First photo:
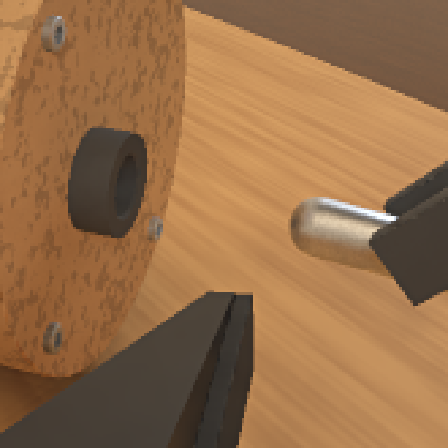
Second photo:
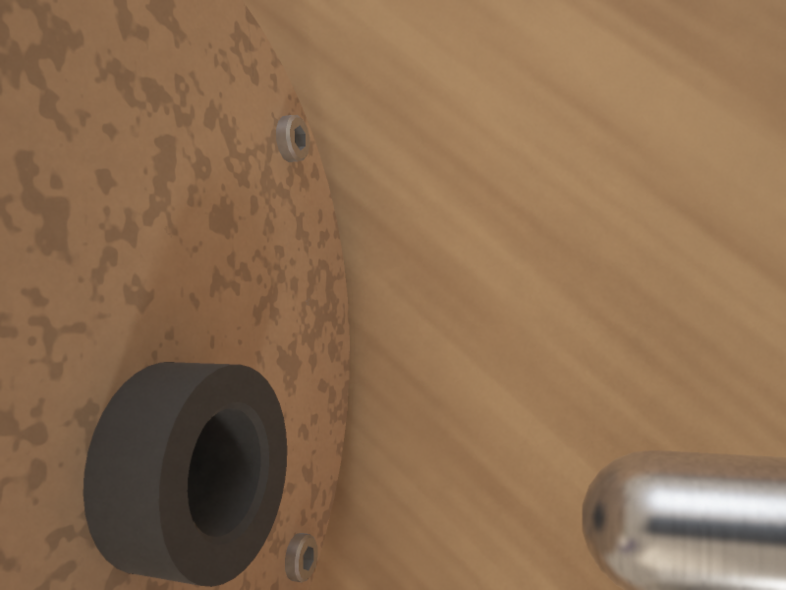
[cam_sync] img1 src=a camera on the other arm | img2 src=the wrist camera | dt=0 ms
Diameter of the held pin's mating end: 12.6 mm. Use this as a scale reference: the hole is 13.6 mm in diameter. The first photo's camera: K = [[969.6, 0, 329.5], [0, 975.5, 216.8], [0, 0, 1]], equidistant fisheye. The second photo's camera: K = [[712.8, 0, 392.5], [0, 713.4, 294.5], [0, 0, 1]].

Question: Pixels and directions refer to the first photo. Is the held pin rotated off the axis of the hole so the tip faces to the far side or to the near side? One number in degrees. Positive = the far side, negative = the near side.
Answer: -1.9

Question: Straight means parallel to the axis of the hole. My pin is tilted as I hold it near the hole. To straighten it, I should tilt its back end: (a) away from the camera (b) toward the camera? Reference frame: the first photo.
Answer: b

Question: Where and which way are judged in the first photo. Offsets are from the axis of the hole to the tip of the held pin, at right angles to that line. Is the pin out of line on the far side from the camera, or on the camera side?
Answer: On the camera side, 0.8 mm.

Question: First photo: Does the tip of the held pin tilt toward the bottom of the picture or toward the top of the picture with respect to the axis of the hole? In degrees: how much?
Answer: Up, 5.1°

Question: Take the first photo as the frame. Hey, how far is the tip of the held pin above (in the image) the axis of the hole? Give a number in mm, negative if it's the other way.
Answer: -0.9

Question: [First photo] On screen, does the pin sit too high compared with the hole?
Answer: No

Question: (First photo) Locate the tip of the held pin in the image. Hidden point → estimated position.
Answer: x=290, y=219

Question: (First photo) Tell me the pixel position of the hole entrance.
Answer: x=128, y=185

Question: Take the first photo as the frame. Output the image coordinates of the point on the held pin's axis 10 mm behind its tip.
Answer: x=336, y=231

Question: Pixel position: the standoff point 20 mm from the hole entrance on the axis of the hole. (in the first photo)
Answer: x=214, y=201

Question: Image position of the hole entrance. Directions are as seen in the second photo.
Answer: x=231, y=472

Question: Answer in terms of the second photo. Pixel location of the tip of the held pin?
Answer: x=582, y=517

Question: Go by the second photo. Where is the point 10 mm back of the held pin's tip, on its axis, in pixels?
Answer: x=703, y=527

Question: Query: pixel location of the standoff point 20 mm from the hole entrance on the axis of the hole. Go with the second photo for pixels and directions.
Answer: x=402, y=489

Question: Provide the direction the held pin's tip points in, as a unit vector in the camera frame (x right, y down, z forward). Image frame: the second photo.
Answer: [-0.96, 0.01, 0.29]

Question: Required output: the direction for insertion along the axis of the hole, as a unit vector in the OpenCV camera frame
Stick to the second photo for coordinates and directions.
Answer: [-0.93, 0.01, 0.38]

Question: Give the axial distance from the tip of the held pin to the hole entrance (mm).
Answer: 37.1 mm

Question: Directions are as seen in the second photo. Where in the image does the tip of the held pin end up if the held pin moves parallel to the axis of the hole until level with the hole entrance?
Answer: x=234, y=480

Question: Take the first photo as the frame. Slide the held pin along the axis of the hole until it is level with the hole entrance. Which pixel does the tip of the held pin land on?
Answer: x=126, y=189

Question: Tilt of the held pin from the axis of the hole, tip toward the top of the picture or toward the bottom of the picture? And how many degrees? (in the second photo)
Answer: Down, 1.4°

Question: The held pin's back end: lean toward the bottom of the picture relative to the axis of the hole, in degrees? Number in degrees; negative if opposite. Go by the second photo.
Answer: -1.4
